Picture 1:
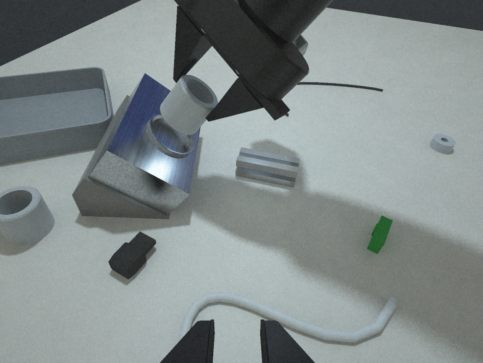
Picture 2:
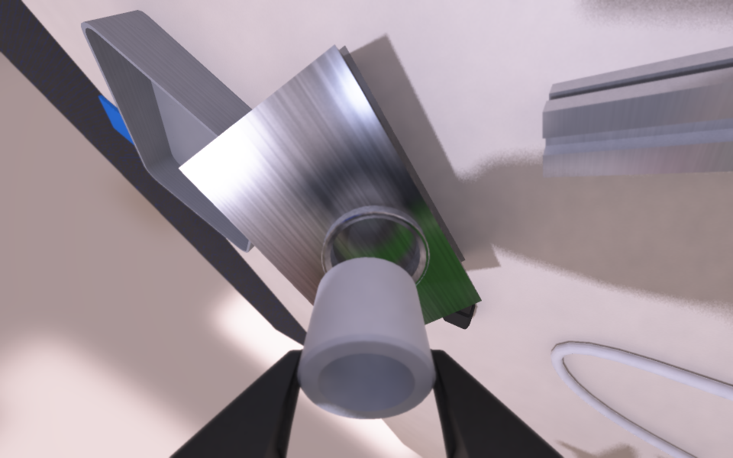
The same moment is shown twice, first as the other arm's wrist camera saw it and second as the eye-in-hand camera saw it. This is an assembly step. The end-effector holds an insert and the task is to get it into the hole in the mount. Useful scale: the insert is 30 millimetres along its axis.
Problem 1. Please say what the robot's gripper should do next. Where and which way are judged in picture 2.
Move the insert 3.4 mm right and 3.2 mm towards the camera. Then push it straight in.
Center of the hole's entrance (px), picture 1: (172, 133)
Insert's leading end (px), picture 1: (179, 117)
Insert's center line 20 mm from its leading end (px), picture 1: (193, 100)
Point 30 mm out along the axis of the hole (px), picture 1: (193, 109)
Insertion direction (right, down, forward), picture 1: [-0.64, 0.54, 0.54]
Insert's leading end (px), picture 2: (367, 298)
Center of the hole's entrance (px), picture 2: (375, 261)
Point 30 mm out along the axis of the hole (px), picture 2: (378, 319)
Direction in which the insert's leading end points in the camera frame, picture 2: [0.01, -0.49, 0.87]
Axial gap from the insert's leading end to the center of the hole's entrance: 17.5 mm
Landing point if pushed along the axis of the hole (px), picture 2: (367, 268)
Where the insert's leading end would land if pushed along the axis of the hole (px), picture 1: (168, 131)
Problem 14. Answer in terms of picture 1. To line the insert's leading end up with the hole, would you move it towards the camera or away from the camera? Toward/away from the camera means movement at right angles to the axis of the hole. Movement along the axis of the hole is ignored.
Away
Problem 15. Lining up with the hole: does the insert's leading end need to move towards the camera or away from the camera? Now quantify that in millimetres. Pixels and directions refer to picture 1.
2.1 mm away
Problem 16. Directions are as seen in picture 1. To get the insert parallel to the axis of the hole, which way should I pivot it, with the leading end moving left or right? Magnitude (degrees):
1° left
